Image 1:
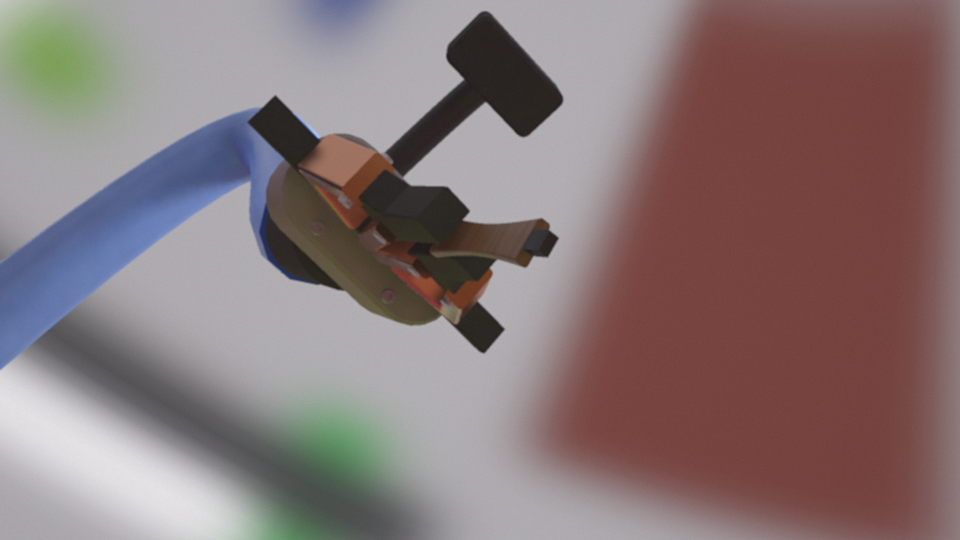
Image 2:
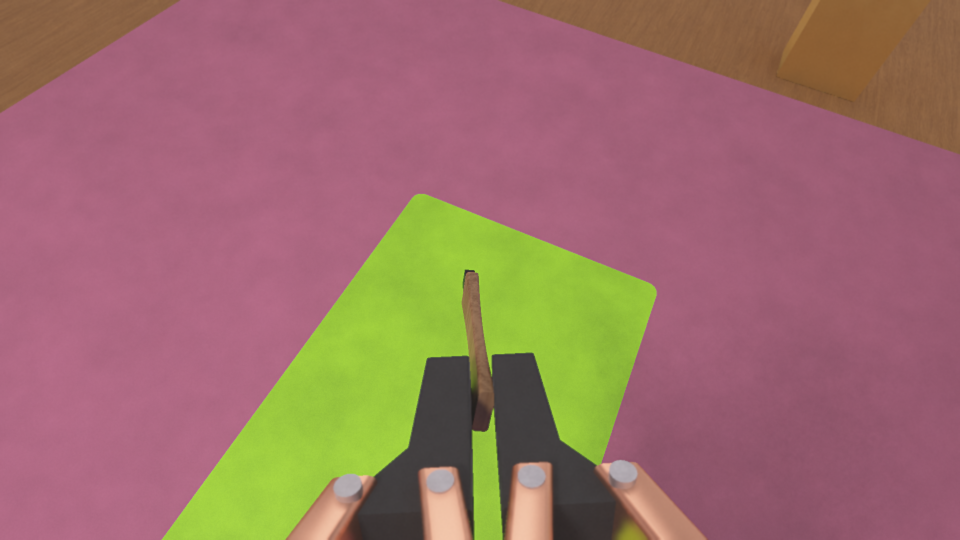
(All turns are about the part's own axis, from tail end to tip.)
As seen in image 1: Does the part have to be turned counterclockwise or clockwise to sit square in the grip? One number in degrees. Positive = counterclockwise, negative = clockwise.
-11
